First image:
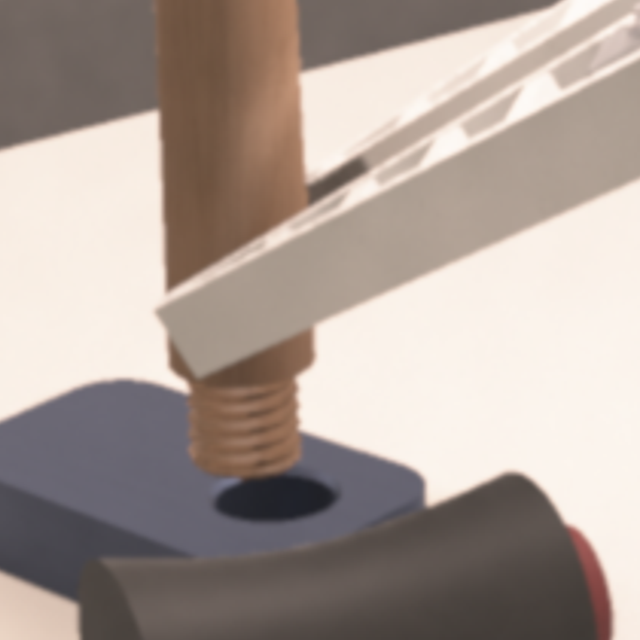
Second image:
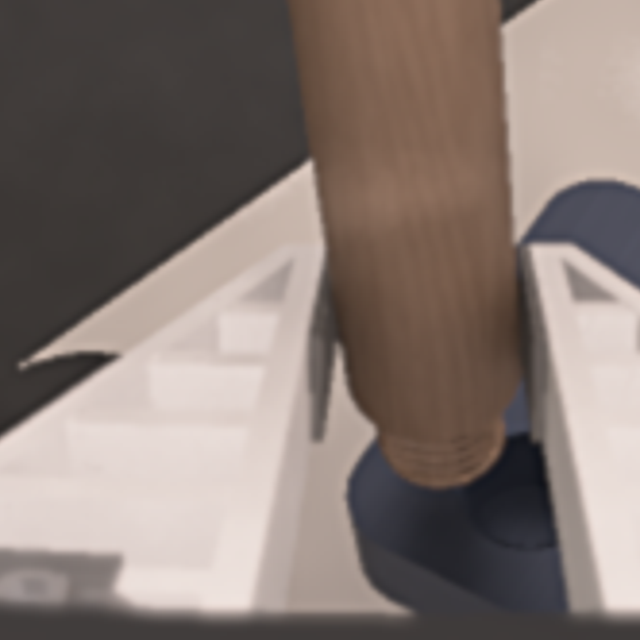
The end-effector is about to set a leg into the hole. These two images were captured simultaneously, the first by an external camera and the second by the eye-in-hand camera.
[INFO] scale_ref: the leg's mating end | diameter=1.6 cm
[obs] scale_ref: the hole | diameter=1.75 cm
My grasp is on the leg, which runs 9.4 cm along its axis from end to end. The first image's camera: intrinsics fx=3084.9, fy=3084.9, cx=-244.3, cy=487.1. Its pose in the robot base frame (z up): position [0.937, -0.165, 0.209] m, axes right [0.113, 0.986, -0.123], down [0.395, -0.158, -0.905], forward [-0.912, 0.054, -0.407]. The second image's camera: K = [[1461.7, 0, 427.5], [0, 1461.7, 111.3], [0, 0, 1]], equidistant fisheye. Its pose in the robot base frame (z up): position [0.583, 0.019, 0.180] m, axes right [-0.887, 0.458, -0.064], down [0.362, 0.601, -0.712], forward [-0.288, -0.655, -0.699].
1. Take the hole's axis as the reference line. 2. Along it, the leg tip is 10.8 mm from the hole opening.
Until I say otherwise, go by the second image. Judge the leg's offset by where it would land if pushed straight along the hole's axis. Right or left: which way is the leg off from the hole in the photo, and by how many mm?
Left, 11 mm
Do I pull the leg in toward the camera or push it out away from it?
Pull it in toward the camera, 1 mm.
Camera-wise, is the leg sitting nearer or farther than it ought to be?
farther
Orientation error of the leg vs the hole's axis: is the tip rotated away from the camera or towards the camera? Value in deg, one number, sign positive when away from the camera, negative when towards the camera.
+1
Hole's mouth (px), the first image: [274, 493]
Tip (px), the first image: [246, 457]
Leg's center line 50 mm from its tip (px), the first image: [230, 120]
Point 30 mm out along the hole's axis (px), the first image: [262, 302]
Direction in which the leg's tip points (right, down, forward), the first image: [0.11, 0.90, 0.41]
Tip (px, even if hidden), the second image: [440, 435]
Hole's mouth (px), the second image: [530, 484]
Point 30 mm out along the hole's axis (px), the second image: [528, 348]
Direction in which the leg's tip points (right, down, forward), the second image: [0.06, 0.70, 0.71]
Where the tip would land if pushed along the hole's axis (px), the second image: [445, 480]
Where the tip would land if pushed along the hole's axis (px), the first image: [250, 526]
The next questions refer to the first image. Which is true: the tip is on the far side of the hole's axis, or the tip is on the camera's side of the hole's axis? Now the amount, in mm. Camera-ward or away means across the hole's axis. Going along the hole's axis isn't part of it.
Camera's side, 10 mm
